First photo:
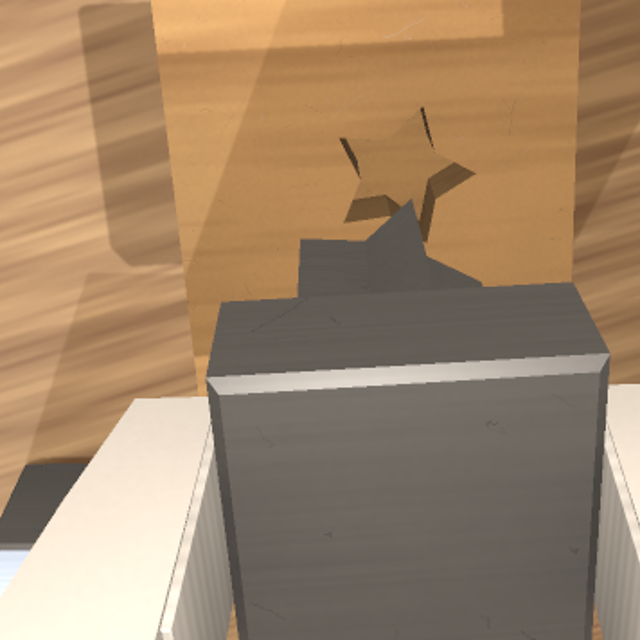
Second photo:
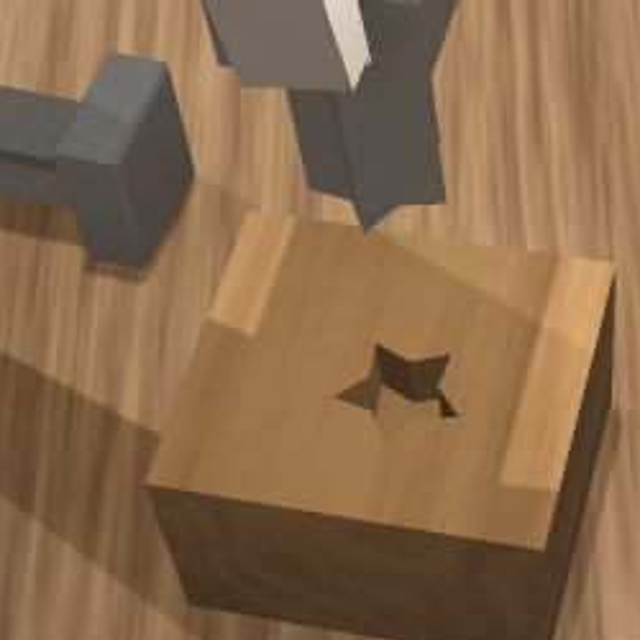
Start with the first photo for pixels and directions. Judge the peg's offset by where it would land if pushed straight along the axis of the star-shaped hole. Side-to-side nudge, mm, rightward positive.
6 mm

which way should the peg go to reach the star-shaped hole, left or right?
right

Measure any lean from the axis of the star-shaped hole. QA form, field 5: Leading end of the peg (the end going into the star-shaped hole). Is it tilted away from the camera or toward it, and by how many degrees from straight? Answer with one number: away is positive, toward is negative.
-3°
